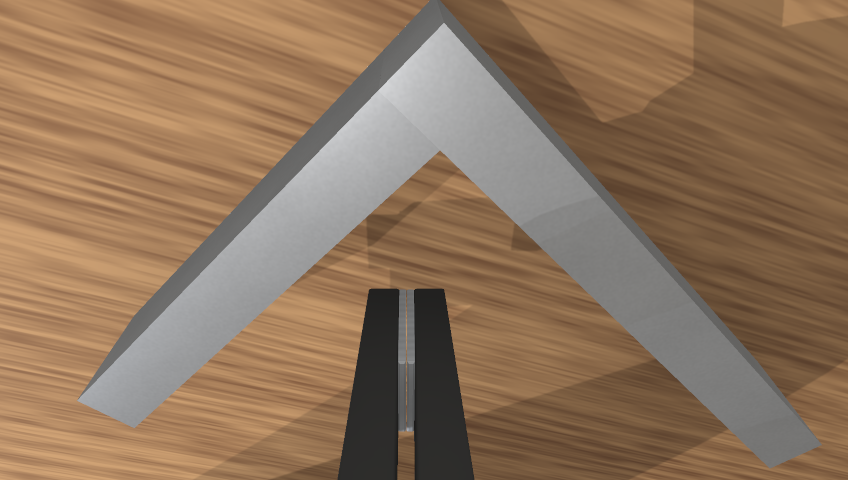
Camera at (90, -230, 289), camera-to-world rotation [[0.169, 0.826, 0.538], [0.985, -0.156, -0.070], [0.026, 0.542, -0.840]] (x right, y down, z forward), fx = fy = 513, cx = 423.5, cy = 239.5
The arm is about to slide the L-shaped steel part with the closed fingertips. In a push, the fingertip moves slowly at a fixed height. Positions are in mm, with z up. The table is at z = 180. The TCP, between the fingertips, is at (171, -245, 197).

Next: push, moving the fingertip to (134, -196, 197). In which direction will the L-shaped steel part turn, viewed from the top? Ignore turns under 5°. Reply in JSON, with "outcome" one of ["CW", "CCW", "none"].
{"outcome": "none"}

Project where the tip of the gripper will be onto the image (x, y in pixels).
(623, 141)

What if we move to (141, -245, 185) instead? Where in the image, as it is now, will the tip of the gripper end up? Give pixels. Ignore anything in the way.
(381, 187)
